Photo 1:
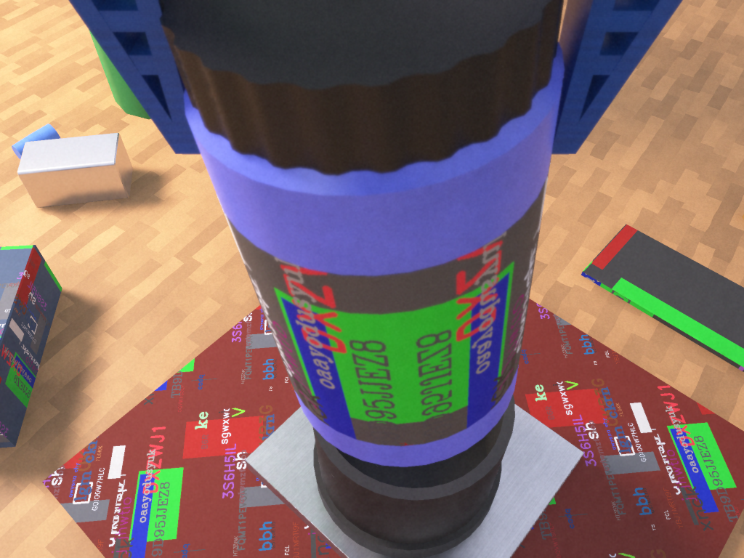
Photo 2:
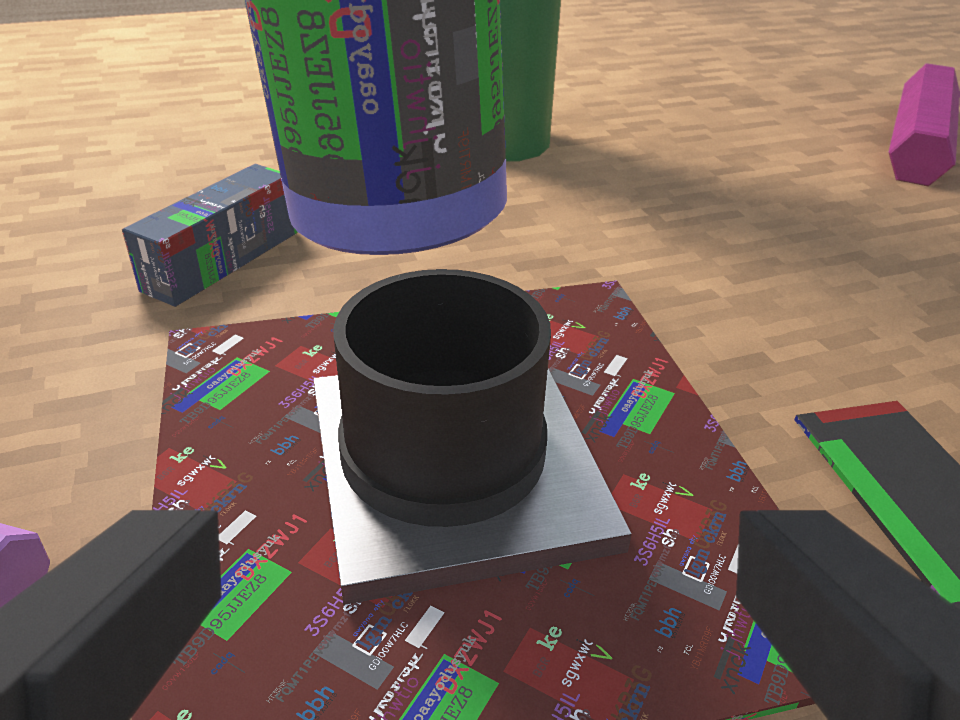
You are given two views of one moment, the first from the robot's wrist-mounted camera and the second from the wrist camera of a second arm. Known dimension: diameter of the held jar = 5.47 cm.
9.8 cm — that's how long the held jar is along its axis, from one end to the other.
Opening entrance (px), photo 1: [412, 398]
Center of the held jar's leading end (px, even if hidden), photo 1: [404, 363]
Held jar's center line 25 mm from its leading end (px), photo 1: [397, 303]
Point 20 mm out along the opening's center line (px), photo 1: [415, 364]
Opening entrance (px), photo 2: [442, 325]
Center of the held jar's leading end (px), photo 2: [399, 208]
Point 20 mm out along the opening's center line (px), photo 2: [442, 265]
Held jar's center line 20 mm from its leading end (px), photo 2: [390, 130]
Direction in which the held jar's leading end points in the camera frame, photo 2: [0.06, 0.82, 0.57]
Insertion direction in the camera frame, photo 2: [-0.02, 0.79, 0.61]
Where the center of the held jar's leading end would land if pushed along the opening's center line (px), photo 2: [404, 339]
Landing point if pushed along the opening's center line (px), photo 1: [399, 435]
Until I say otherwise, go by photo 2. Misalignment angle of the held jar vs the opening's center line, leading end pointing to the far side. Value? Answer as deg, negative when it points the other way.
-3
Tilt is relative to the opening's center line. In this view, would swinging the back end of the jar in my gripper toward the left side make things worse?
Yes
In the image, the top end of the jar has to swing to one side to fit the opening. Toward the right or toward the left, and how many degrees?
Toward the right, 4°
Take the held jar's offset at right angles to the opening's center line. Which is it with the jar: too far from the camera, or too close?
Too close to the camera, 6.9 mm.
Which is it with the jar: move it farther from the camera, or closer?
Move it farther from the camera, 6.9 mm.
